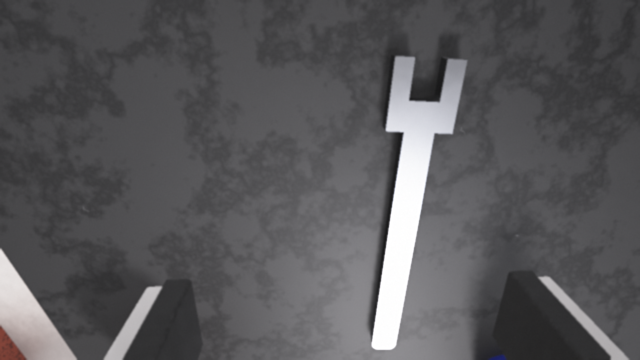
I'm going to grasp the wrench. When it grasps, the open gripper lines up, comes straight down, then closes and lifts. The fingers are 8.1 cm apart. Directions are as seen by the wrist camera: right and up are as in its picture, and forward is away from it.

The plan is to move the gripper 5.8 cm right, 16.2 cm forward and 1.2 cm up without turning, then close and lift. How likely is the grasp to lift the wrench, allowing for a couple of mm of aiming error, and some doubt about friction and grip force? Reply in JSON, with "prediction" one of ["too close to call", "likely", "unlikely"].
{"prediction": "likely"}

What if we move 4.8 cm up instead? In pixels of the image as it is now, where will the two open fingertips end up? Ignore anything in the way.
(198, 130) and (498, 126)

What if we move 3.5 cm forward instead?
(230, 277) and (451, 271)
